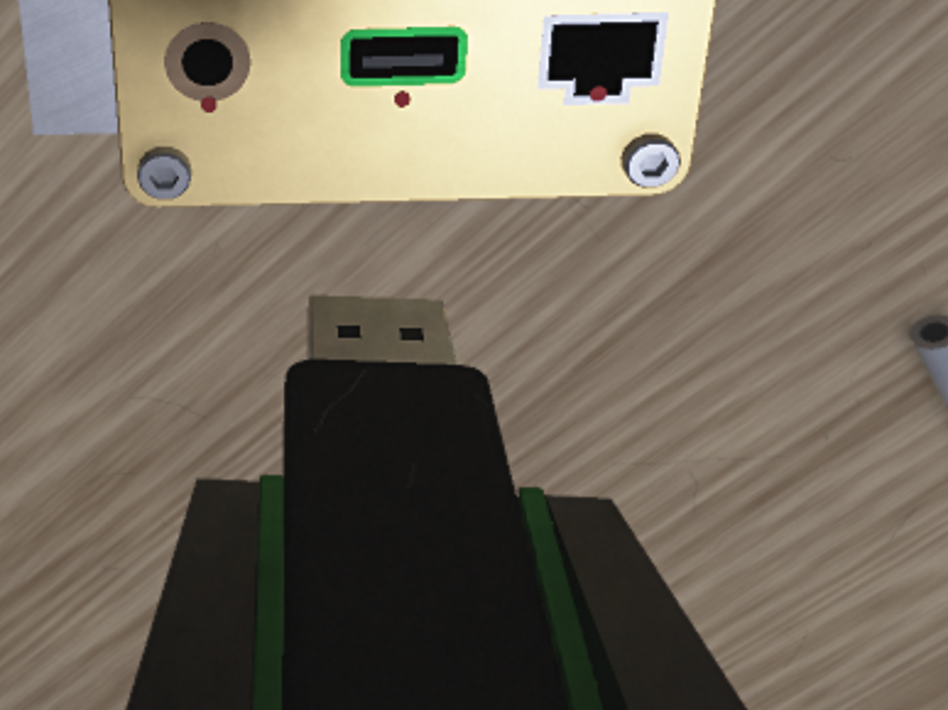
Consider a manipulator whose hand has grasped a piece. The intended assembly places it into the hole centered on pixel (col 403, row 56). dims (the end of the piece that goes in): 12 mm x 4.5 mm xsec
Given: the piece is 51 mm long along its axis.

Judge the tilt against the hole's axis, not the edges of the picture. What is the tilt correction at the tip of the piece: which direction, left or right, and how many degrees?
Left, 3°

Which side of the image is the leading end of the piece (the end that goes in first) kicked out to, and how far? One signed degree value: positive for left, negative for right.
-3°

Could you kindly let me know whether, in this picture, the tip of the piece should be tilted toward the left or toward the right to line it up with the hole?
The tip should be tilted toward the left.

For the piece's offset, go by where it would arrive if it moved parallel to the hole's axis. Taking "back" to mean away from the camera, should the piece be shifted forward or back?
forward

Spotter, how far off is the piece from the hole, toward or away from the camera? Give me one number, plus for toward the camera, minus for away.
-5.7 mm

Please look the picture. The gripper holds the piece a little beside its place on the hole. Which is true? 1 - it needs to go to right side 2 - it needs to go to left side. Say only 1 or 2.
1

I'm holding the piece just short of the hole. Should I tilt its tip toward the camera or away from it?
Toward the camera.

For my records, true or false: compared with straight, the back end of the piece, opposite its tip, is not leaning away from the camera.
True

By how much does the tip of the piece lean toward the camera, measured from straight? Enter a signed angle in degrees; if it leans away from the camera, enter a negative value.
-2°
